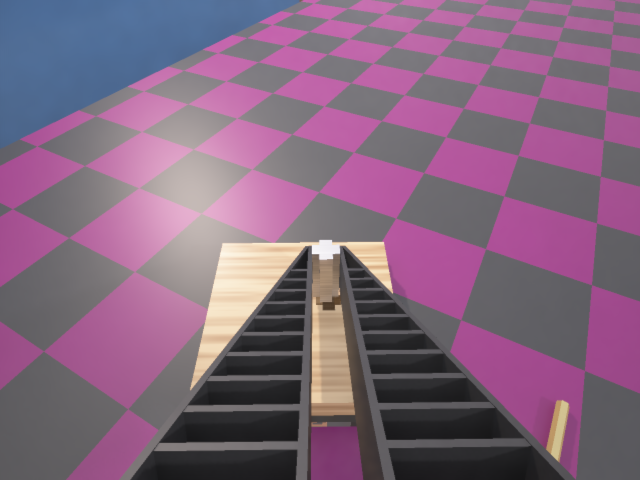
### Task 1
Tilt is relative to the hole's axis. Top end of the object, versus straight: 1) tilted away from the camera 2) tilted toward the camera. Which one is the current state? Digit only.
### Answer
1

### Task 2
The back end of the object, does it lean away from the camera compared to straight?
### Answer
Yes

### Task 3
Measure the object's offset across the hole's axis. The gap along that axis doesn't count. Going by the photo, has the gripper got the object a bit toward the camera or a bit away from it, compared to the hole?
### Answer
A bit away from the camera, 2 mm.

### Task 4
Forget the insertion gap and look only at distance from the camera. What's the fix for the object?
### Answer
Move it toward the camera.

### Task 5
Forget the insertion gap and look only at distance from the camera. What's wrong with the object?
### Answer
Too far from the camera.

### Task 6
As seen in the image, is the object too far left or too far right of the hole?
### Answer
Too far left

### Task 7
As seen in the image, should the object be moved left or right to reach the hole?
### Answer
Right
